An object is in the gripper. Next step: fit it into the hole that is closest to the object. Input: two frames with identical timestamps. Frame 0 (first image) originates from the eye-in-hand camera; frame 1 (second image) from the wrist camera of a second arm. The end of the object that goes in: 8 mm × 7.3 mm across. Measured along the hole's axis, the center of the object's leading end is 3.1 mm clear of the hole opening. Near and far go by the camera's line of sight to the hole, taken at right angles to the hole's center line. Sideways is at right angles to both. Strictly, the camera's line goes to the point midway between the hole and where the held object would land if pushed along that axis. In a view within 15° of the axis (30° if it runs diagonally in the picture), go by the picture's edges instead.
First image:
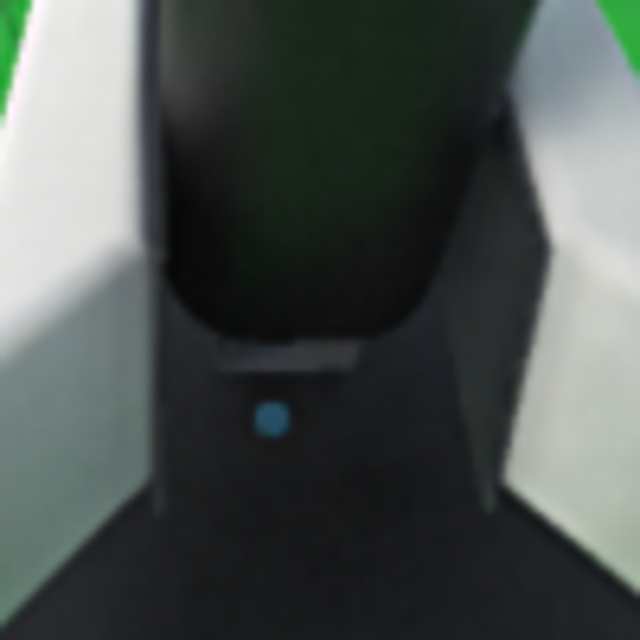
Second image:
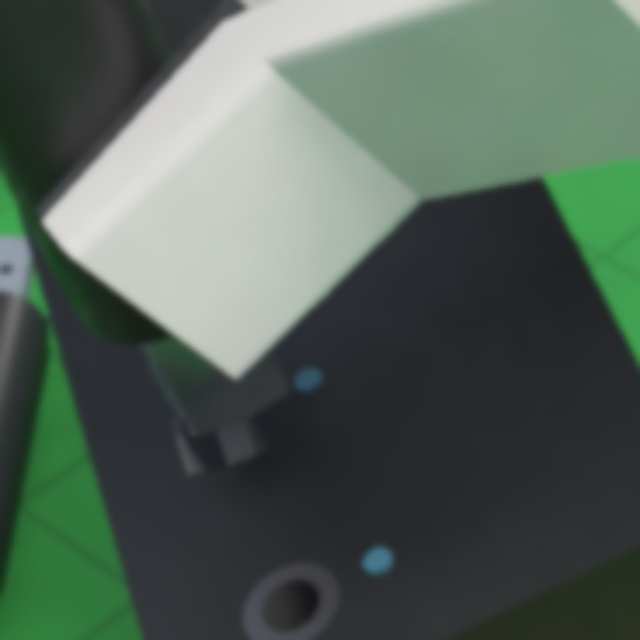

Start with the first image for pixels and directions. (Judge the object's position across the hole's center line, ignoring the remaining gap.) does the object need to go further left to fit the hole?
no
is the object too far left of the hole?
yes
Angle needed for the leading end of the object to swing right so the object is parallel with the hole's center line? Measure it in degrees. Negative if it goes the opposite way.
4
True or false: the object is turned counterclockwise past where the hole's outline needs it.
True
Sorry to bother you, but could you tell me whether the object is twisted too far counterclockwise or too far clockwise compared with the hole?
Counterclockwise
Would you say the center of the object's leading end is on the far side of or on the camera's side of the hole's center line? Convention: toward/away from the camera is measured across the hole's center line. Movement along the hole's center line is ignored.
camera's side
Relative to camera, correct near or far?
Far
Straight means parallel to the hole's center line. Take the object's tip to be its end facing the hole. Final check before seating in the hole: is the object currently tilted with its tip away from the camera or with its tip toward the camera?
It is tilted with its tip 5° away from the camera.
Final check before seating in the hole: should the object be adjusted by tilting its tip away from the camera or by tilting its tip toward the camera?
It should be adjusted by tilting its tip 5° toward the camera.
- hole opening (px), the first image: (292, 320)
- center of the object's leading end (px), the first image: (281, 313)
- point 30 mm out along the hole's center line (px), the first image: (287, 40)
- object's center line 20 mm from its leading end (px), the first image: (308, 166)
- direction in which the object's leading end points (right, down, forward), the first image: [0.02, 0.47, 0.88]
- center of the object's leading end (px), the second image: (225, 393)
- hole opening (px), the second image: (227, 422)
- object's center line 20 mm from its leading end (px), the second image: (121, 187)
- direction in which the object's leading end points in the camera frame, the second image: [0.32, 0.70, 0.63]
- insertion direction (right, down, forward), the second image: [0.36, 0.62, 0.70]
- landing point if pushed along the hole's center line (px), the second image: (242, 419)
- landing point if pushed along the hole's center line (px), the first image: (282, 336)
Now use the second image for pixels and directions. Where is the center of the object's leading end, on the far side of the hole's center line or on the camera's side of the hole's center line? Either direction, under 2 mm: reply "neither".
neither
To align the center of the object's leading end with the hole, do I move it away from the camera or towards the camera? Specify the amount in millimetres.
0.6 mm away
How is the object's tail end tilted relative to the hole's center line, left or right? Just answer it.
right
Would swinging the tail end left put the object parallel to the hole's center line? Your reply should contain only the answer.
yes
